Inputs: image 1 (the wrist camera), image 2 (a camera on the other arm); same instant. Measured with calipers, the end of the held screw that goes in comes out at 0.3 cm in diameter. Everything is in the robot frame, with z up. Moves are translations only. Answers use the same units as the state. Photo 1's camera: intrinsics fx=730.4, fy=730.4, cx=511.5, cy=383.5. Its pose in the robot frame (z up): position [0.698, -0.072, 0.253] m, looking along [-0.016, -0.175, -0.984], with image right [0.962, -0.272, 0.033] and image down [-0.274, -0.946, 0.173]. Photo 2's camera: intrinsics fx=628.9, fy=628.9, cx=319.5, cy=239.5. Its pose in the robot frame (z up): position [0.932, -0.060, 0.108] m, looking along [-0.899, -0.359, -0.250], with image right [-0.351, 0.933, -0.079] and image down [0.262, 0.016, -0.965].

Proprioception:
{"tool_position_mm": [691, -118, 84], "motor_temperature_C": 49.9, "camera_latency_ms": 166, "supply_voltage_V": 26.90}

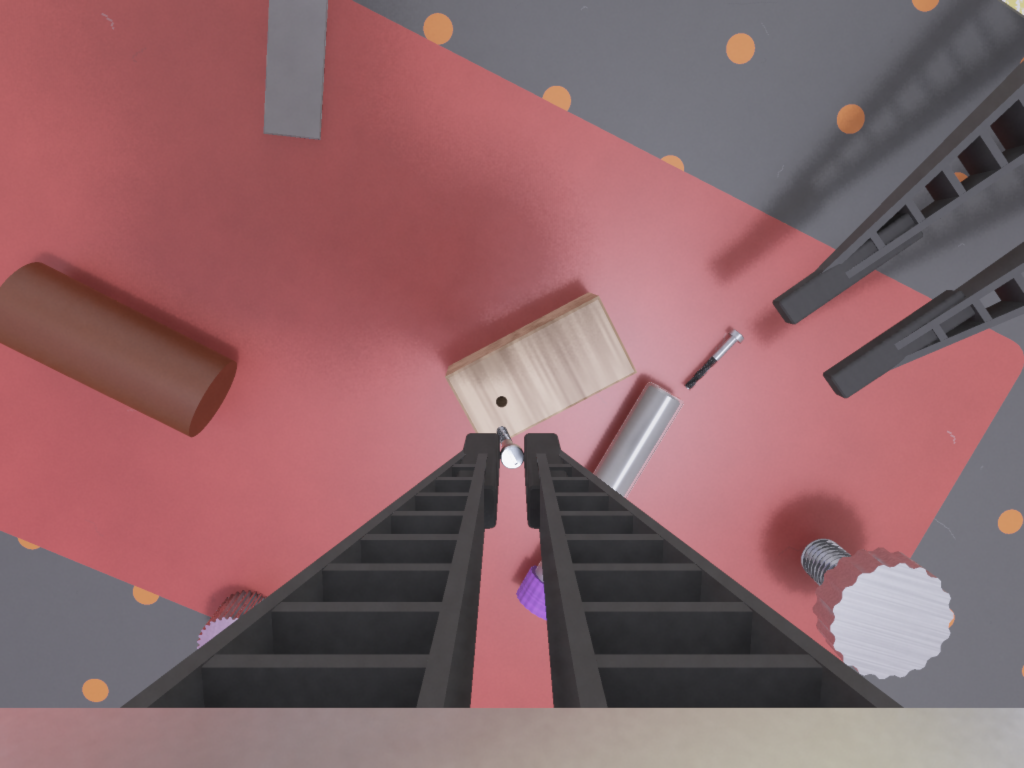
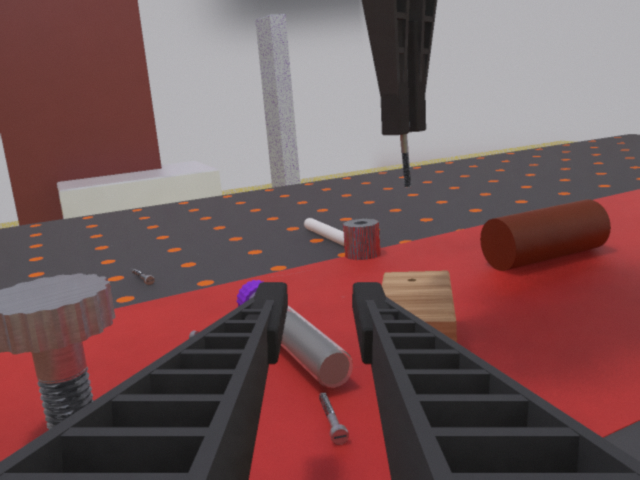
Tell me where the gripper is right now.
[691, -118, 84]

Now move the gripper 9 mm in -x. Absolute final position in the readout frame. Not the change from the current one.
[682, -118, 84]

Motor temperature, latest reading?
49.9 C
